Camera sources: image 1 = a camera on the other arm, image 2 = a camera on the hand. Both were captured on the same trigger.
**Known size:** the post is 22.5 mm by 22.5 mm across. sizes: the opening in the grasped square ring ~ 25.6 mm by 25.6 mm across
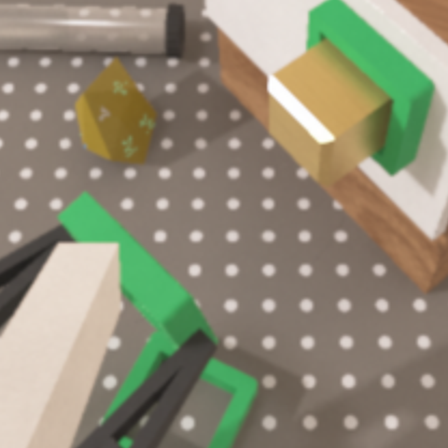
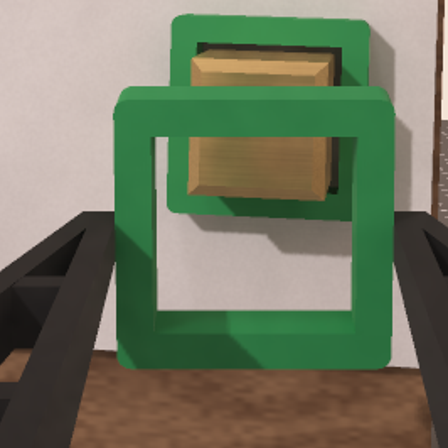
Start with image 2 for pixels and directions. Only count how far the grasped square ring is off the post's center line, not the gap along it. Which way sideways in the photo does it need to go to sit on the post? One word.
left

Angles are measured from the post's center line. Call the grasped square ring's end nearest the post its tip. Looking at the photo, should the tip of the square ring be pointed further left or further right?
It should be pointed further right.

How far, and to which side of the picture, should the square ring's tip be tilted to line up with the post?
6° to the right

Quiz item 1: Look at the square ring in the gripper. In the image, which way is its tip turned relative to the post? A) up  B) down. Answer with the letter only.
A

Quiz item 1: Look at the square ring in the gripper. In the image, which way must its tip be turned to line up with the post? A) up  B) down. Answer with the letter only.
B

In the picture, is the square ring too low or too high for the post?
It's too low in the picture.

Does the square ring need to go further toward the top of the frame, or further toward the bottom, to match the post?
Further toward the top
